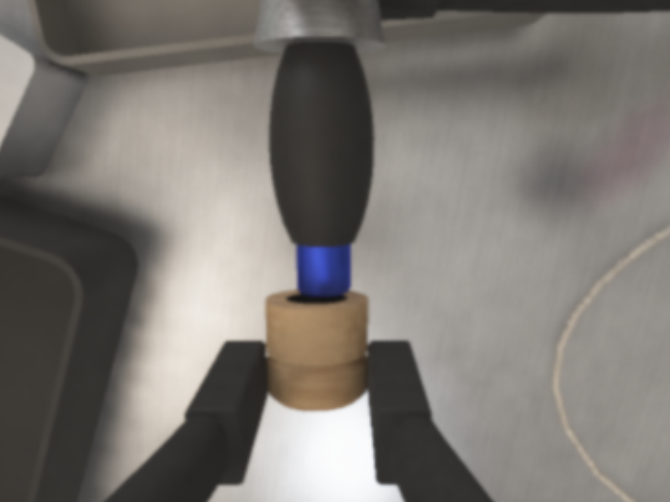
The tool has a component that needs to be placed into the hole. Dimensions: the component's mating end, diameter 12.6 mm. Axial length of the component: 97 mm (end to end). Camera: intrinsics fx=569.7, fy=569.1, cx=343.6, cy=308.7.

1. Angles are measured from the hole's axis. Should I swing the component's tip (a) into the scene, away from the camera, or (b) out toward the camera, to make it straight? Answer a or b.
b
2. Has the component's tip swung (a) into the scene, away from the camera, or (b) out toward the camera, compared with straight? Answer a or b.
a
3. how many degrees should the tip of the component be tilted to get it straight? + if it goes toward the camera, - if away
+4°
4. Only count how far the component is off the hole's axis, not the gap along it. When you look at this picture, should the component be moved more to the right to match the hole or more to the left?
left
